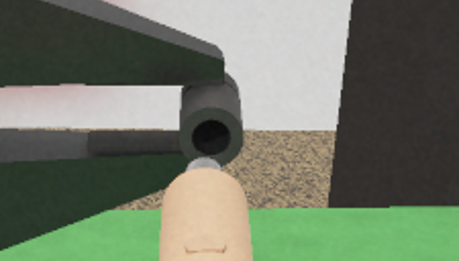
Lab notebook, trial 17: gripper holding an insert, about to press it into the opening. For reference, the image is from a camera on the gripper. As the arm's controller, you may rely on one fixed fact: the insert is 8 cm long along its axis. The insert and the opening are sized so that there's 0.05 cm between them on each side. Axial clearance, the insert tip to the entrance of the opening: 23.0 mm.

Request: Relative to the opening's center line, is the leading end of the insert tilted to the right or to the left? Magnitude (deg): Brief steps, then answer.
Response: Leading end at (203, 170)
20 mm back along its center line: (205, 224)
If it were straight, that would be at (204, 224)
The difference has a component of 0.4 px to the right
At about 6.16 px/mm, that's 0.4 / 6.16 = 0.1 mm
Its back end leans asin(0.1 / 20) = 0° that way
=> 0 deg

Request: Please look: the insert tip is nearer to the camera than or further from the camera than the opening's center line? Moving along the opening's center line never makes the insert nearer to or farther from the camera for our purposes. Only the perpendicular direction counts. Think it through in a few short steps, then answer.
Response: Leading end at (203, 170), opening at (211, 138)
Gap along the axis ≈ 23.0 mm
Pushed straight in, it lands at (203, 120)
Its miss has a component of 18.3 px nearer to the camera
Scale that way ≈ 4.7 px/mm
Offset = 18.3 / 4.7 = 3.9 mm
=> nearer

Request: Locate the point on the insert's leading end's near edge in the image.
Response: (203, 157)

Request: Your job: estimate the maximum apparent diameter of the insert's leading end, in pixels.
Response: 27 px

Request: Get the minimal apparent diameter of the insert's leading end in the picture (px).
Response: 25 px

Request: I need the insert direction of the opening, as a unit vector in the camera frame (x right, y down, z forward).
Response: [0.00, -0.60, 0.80]

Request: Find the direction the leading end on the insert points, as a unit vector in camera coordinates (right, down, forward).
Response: [0.00, -0.60, 0.80]

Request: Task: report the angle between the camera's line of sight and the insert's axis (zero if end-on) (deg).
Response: 25 deg

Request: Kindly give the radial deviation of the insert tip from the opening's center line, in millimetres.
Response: 4.2 mm
